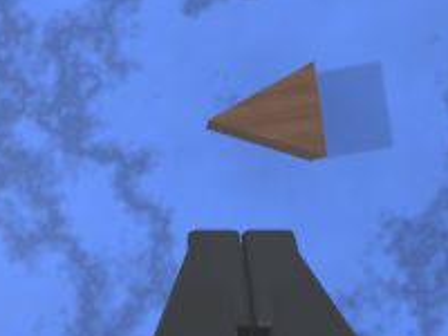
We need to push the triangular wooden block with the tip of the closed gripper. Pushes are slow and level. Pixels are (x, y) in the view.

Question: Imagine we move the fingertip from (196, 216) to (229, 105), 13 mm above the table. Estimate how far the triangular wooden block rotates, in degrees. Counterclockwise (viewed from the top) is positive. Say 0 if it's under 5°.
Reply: -39
